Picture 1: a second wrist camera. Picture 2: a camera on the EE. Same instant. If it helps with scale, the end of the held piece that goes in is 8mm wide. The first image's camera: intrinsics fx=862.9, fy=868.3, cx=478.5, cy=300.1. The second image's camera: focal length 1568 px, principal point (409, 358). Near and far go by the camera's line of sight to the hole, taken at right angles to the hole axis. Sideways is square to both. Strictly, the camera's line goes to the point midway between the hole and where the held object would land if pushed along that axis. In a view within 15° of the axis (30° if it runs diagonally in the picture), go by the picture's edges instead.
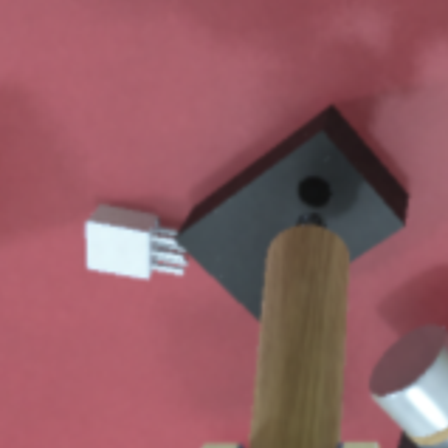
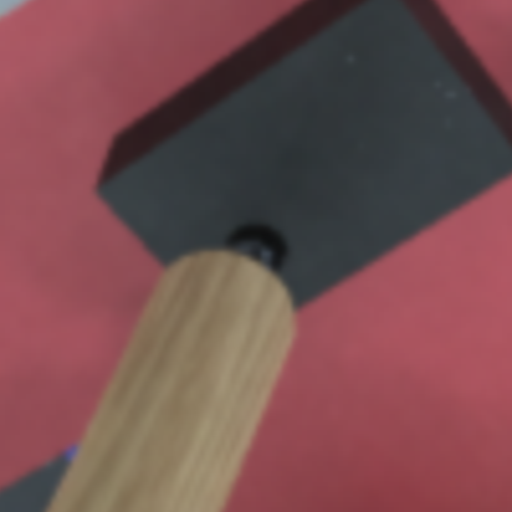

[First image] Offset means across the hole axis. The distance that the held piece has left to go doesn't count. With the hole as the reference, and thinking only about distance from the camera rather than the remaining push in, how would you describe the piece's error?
Further from the camera than the target
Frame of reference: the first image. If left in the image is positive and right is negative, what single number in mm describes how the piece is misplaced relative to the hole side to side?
-1.8 mm
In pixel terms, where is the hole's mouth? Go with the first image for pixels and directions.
(314, 192)
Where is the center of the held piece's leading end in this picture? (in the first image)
(311, 224)
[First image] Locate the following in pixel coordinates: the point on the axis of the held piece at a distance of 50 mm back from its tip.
(302, 342)
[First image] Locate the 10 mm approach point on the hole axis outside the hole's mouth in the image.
(308, 209)
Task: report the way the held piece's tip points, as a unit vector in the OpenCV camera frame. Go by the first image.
[-0.12, -0.60, 0.79]
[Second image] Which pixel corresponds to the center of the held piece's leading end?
(247, 262)
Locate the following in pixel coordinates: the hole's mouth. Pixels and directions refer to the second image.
(256, 251)
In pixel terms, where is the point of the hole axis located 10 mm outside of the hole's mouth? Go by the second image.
(251, 283)
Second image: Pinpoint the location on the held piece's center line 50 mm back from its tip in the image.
(167, 442)
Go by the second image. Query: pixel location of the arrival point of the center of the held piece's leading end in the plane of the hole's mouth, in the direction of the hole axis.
(252, 228)
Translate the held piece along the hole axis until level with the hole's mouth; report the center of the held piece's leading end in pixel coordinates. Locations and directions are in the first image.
(317, 206)
